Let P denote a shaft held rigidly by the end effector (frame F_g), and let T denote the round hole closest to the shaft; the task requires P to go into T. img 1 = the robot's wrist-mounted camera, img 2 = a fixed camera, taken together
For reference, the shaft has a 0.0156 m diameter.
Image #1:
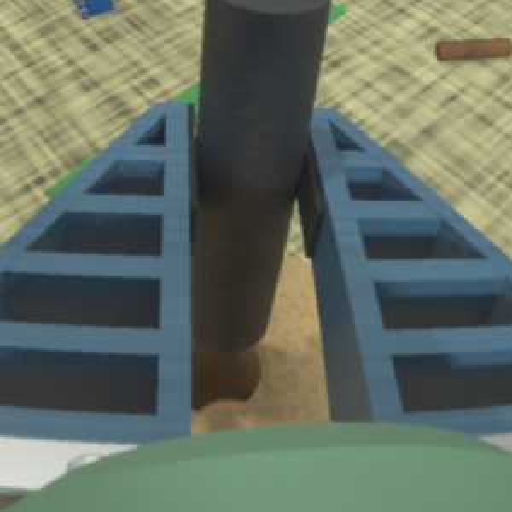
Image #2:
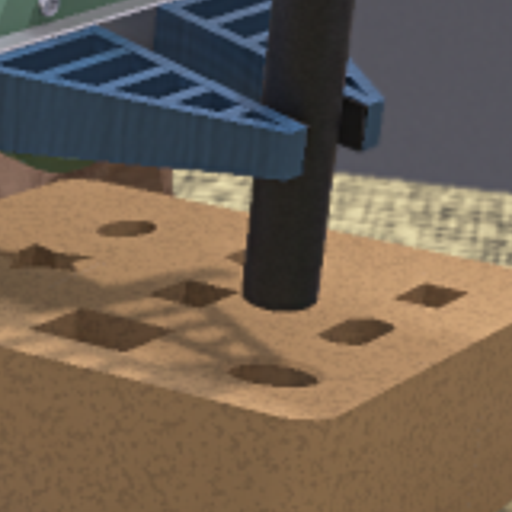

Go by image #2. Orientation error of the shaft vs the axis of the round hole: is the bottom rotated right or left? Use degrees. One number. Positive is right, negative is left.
1

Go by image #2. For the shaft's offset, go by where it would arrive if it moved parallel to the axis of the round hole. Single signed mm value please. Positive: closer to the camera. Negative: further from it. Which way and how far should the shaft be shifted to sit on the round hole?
-3.8

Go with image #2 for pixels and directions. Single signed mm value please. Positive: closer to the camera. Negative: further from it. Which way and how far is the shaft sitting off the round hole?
3.8

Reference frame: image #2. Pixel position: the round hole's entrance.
(273, 371)

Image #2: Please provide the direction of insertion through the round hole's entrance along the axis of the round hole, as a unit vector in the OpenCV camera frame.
[-0.07, 0.90, 0.42]

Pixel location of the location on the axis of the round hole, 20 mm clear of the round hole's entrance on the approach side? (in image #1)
(205, 317)

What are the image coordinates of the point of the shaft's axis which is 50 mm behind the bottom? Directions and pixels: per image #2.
(307, 54)

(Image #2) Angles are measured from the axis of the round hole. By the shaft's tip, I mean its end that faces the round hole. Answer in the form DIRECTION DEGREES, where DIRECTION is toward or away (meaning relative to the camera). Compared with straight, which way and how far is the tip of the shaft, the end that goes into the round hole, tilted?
away 11

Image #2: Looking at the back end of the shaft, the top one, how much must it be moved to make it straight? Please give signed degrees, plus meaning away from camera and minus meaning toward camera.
+11°

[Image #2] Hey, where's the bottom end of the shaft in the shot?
(279, 295)

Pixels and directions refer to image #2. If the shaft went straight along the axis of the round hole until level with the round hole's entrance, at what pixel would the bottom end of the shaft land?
(268, 376)

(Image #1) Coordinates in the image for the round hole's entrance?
(214, 368)

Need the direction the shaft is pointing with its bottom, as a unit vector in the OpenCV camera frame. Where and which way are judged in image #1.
[0.00, 0.77, 0.64]

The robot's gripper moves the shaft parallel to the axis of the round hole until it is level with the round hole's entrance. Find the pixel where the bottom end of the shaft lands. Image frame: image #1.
(231, 359)

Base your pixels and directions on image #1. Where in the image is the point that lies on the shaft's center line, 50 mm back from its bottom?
(257, 89)

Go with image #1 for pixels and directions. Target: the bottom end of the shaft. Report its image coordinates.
(226, 317)

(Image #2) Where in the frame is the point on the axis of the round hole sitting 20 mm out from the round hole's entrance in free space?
(286, 276)

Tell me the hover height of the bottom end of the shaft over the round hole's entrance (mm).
17.0 mm

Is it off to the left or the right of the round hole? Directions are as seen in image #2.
left
